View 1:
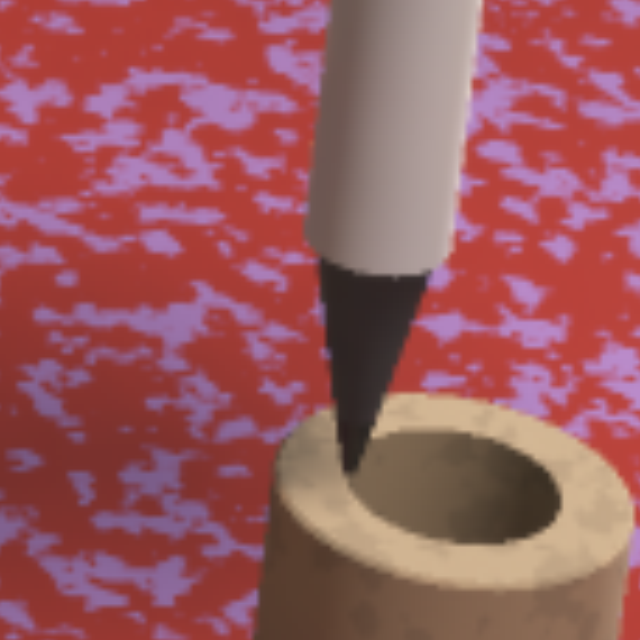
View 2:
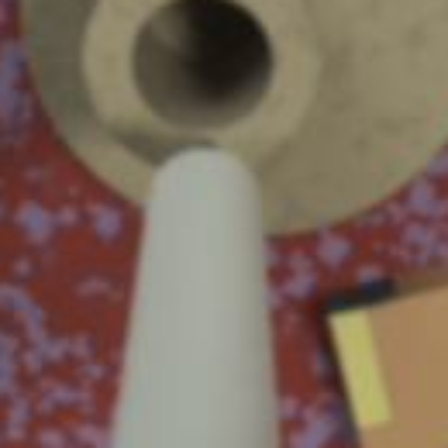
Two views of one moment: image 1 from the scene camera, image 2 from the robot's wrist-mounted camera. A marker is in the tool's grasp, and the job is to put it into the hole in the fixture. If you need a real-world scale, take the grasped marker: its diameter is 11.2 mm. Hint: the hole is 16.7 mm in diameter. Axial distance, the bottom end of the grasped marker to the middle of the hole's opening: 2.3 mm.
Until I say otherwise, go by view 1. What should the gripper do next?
Move the marker 0.80 cm right and 0.43 cm to the far side. Then push it straight in.
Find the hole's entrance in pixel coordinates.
(453, 485)
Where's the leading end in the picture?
(349, 471)
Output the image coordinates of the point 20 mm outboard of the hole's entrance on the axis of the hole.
(482, 256)
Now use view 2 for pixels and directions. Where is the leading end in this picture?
(206, 143)
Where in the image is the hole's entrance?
(202, 63)
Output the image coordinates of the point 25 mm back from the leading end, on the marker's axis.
(203, 218)
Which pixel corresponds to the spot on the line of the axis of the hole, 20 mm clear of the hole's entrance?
(199, 109)
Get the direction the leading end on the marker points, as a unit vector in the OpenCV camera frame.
[0.01, -0.36, 0.93]
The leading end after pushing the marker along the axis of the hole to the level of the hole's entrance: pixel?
(206, 137)
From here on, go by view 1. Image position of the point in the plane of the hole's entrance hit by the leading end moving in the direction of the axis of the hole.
(346, 497)
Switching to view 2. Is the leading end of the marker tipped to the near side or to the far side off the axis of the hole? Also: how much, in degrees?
0 degrees
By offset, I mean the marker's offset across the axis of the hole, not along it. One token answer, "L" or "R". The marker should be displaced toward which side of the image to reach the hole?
L
